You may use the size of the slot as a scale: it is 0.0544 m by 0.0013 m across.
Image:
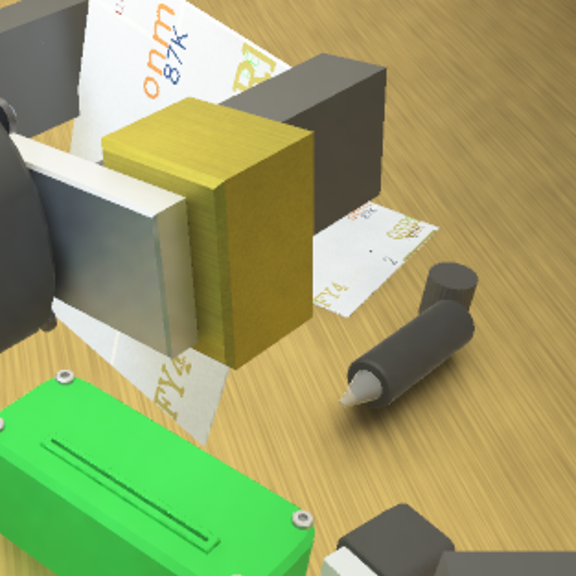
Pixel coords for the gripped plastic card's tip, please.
(124, 375)
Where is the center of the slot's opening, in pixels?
(126, 487)
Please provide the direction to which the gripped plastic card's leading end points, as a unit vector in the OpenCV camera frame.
[-0.19, 0.67, 0.72]
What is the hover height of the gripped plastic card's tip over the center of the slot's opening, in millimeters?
39 mm
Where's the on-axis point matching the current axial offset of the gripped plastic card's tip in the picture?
(128, 373)
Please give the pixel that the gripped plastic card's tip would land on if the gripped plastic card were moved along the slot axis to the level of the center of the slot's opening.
(121, 489)
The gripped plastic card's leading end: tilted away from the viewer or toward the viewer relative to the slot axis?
Away
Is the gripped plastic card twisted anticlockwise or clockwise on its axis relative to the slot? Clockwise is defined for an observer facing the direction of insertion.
Clockwise
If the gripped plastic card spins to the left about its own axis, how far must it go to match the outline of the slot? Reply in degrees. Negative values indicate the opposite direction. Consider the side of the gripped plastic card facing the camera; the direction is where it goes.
-6
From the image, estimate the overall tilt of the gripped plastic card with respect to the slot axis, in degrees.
9°
